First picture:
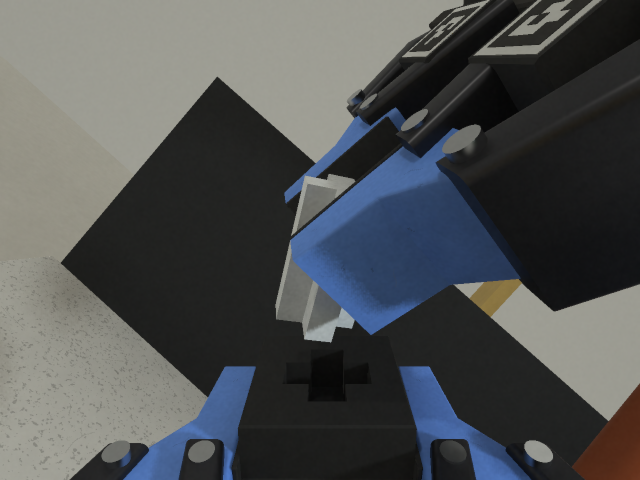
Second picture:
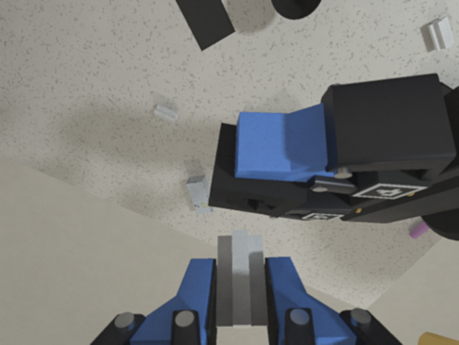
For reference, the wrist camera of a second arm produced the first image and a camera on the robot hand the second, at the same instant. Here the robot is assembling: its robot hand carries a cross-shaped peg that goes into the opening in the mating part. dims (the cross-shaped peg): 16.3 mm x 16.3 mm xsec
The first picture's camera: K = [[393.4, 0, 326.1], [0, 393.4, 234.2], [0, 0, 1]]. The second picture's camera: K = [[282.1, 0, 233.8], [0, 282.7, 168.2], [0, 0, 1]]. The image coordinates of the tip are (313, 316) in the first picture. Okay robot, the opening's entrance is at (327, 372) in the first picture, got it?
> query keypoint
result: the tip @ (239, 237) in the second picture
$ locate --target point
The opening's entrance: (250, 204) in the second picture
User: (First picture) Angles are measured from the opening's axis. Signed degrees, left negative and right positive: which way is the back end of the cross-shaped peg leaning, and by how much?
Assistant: +14°

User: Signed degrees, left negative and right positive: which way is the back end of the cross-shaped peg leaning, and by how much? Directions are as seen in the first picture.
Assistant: +14°

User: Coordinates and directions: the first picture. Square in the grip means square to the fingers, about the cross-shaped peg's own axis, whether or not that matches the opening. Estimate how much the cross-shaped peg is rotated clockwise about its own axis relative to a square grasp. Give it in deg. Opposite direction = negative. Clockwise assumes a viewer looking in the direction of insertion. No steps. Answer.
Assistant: 0

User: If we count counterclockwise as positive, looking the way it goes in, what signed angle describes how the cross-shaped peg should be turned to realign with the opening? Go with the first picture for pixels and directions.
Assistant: -9°

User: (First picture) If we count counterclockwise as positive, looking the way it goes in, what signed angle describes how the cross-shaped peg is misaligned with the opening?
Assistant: 9°

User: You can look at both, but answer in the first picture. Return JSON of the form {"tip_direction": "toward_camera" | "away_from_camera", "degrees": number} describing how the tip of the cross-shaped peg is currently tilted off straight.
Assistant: {"tip_direction": "away_from_camera", "degrees": 7}

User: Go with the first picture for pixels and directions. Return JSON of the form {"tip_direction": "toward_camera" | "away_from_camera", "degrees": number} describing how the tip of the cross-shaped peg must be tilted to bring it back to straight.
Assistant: {"tip_direction": "toward_camera", "degrees": 7}

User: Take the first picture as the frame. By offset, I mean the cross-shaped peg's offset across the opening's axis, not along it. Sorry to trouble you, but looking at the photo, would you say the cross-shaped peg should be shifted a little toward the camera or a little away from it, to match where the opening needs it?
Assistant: toward

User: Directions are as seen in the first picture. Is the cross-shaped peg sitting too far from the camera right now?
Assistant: Yes
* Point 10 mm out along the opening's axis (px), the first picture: (327, 331)
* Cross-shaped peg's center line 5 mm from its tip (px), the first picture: (318, 296)
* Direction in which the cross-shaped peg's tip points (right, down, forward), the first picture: [-0.24, 0.90, 0.36]
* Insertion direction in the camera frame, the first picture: [0.00, 0.96, 0.26]
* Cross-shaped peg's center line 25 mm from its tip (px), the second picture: (241, 312)
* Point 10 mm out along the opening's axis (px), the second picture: (247, 231)
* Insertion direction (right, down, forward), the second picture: [0.13, -0.93, 0.33]
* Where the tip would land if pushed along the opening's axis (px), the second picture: (243, 205)
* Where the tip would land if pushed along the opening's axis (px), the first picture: (313, 367)

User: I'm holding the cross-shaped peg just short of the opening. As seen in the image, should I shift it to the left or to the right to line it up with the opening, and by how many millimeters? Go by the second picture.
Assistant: To the right, 2.5 mm
